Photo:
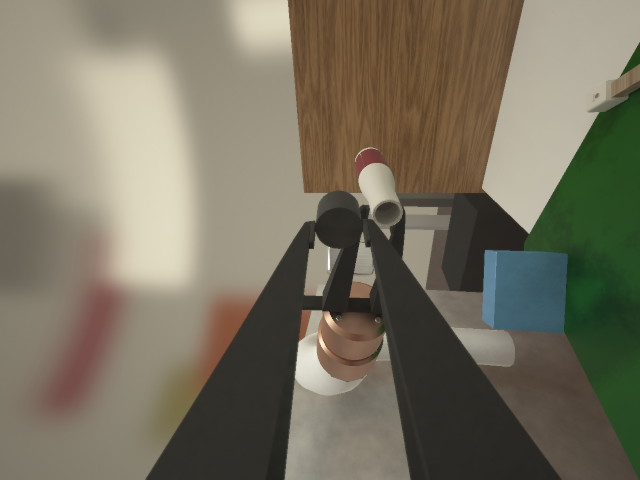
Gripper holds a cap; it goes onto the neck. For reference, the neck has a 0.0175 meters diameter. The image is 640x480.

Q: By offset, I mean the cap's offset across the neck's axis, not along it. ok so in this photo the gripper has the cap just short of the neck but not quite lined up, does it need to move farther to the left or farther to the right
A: farther to the right

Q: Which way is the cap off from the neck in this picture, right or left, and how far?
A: Left, 26.4 mm

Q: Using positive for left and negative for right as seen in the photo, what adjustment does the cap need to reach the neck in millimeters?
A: -26.4 mm

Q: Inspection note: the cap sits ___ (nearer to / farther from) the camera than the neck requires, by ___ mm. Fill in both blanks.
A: Nearer to, 10.6 mm

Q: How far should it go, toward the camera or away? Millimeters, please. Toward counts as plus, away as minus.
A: -10.6 mm
